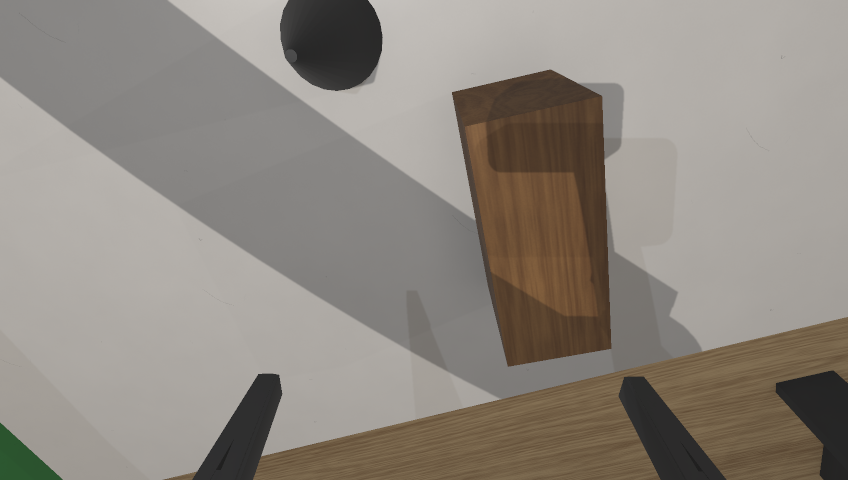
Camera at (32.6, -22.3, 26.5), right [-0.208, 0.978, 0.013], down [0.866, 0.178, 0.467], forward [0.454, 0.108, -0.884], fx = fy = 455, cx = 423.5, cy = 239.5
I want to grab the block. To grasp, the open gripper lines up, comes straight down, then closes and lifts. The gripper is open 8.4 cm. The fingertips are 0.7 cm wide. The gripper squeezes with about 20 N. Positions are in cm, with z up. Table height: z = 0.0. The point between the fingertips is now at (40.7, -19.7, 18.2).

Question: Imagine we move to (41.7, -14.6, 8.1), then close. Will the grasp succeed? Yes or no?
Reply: No

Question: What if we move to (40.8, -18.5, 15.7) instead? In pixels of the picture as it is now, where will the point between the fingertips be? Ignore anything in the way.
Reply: (485, 331)

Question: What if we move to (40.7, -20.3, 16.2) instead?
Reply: (427, 327)

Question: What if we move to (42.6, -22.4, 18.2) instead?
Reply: (334, 423)

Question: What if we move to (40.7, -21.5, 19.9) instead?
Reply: (377, 432)

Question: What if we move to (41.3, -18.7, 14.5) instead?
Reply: (469, 318)

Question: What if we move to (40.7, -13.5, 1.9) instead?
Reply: (538, 189)
